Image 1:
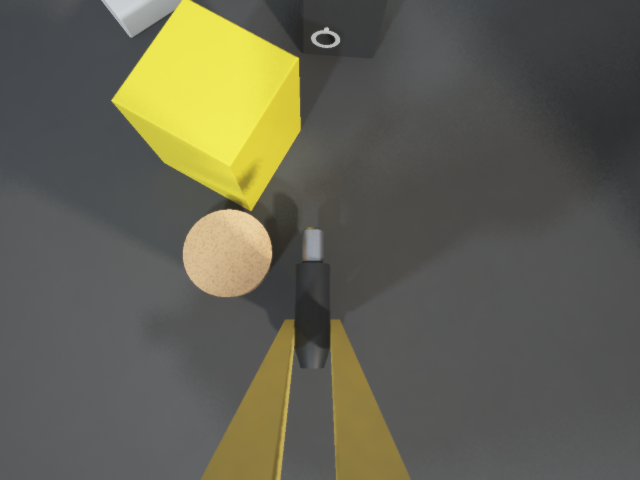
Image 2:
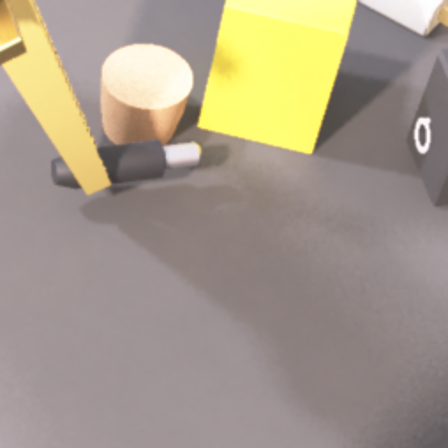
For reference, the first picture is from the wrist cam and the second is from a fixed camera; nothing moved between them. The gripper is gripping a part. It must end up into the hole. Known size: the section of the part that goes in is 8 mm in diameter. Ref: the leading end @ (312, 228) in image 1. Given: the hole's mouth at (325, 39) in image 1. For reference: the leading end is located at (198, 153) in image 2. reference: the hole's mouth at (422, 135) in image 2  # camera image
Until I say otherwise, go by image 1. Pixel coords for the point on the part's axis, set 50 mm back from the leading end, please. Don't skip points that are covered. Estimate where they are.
(312, 364)

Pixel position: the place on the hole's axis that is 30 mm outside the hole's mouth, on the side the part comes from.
(320, 106)

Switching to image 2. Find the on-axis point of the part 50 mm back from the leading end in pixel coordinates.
(57, 172)

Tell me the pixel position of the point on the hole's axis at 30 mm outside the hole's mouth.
(338, 142)

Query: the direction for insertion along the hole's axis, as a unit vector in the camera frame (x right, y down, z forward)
[0.99, -0.11, 0.09]

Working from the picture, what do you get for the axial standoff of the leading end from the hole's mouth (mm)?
80.1 mm

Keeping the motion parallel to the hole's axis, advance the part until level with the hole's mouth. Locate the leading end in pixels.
(423, 133)

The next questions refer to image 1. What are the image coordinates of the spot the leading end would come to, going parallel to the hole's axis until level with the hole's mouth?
(326, 37)

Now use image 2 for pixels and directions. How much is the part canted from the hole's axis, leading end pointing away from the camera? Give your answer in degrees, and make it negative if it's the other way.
3

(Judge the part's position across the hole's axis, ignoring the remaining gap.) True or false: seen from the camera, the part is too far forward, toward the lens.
True

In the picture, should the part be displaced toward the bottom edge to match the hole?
Yes

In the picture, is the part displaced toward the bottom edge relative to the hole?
No

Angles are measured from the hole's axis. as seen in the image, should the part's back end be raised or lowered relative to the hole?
it should be raised.

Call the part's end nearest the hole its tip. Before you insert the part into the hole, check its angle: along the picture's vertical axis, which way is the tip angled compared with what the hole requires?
Up

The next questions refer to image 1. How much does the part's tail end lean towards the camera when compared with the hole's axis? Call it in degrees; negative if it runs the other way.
1
